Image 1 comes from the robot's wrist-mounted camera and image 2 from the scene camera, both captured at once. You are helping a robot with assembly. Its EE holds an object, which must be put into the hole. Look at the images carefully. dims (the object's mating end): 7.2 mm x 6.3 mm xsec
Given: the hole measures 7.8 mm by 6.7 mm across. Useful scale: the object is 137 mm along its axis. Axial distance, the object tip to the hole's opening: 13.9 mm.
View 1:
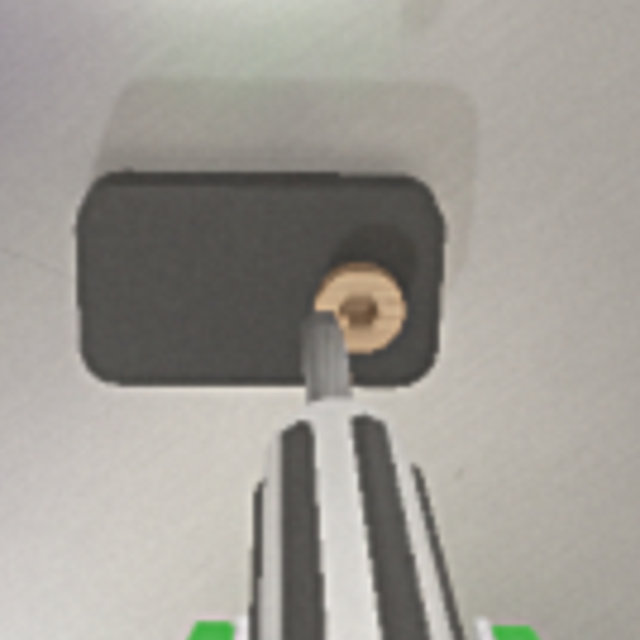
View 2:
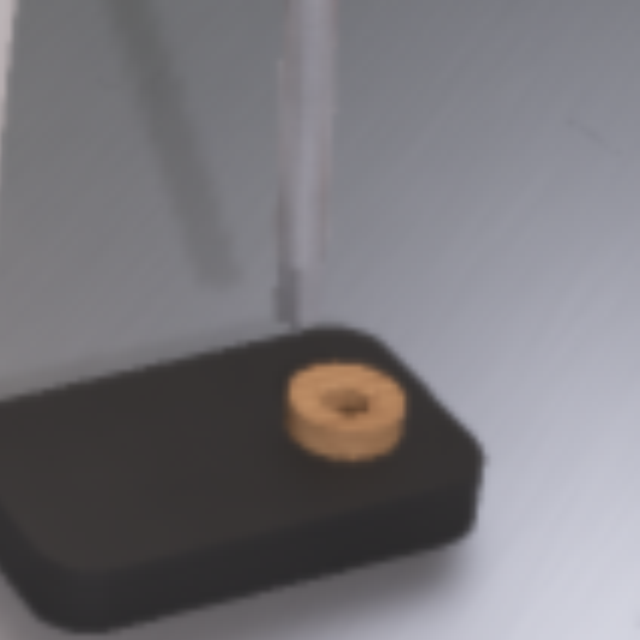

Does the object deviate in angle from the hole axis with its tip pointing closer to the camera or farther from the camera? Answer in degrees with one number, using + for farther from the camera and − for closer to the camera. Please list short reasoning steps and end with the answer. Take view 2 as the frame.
If it were straight, the object would be seen about 56° from end-on
It's seen about 59° from end-on
Its rear end leans 59 - 56 = 3° farther from the camera, so its tip points closer to the camera
So: -3
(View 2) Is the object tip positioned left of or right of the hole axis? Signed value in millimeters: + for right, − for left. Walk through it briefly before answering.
Tip at (297, 317), hole at (346, 396)
Gap along the axis ≈ 13.9 mm
Pushed straight in, it lands at (288, 398)
Its miss has a component of 58.1 px left
Scale that way ≈ 7.18 px/mm
Offset = 58.1 / 7.18 = 8.1 mm
So: -8.1
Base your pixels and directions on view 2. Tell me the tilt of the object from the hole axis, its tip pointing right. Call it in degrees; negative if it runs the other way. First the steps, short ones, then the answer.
Tip at (297, 317)
30 mm back along its center line: (306, 128)
If it were straight, that would be at (319, 135)
The difference has a component of 14.6 px left
At about 7.42 px/mm, that's 14.6 / 7.42 = 2.0 mm
Its rear end leans asin(2.0 / 30) = 4° that way, so its tip points right
So: 4
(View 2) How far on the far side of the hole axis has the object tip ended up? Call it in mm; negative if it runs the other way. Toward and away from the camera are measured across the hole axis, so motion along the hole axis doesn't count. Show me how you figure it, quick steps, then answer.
View 2: tip at (297, 317), hole at (346, 396)
View 1: tip at (322, 326), hole at (360, 312)
Let g be the gap along the axis, d the offset away from view 2's camera, and s the offset to the right in view 2
s ≈ -8.1 mm
In view 2 it looks 10.0 mm out along the axis: 0.82 g + 0.57 d = 10.0
In view 1 it looks 1.1 mm out along the axis: 0.37 g - 0.63 d + 0.68 s = 1.1
Solving: g = 13.8 mm, d = -2.4 mm
So: -2.4
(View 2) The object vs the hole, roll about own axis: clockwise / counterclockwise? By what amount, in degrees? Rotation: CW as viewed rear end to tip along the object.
Hard to tell from this view: somewhere between 5° clockwise and 25° counterclockwise. I'd look again from closer, or from another side.
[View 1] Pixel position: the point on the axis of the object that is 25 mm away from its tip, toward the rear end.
(326, 373)
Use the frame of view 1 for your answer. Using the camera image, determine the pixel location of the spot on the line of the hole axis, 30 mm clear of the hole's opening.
(374, 377)
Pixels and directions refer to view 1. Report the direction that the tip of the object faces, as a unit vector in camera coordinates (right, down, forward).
[0.00, -0.25, 0.97]
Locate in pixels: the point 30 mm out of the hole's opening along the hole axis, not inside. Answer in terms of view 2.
(369, 219)
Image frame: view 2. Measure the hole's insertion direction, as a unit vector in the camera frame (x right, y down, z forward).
[-0.05, 0.87, 0.49]
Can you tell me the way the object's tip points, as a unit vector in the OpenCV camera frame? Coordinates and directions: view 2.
[0.00, 0.90, 0.43]
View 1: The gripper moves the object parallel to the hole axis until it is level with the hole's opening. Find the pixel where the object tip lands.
(318, 298)
